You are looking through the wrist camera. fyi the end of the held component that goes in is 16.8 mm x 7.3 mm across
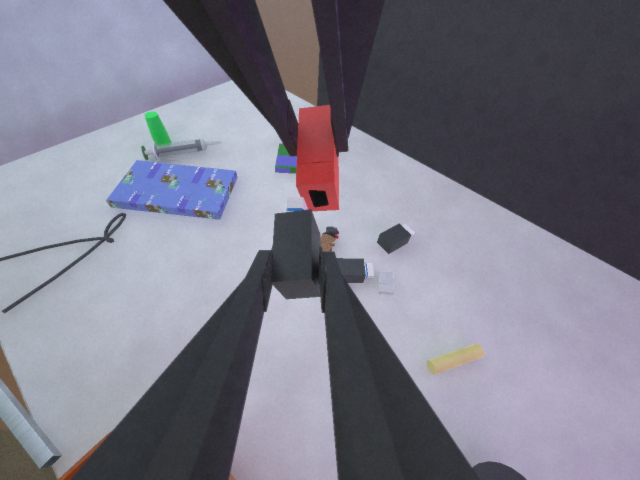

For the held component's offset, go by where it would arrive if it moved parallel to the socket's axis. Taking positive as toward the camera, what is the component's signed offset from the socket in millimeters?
+2.6 mm
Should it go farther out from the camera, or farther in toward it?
Farther out from the camera, 2.6 mm.
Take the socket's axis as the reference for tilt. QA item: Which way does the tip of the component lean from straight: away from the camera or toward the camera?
The tip leans 9° away from the camera.
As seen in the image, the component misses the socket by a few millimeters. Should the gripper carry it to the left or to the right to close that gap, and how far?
To the right, 9.2 mm
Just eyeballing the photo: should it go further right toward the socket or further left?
It should go further right.
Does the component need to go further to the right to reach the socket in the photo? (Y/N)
Y
